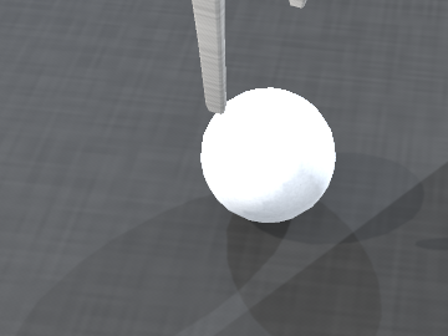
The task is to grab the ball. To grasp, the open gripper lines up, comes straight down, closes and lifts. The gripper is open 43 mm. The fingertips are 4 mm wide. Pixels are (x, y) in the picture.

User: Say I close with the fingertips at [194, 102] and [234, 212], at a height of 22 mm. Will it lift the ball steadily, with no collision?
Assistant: No
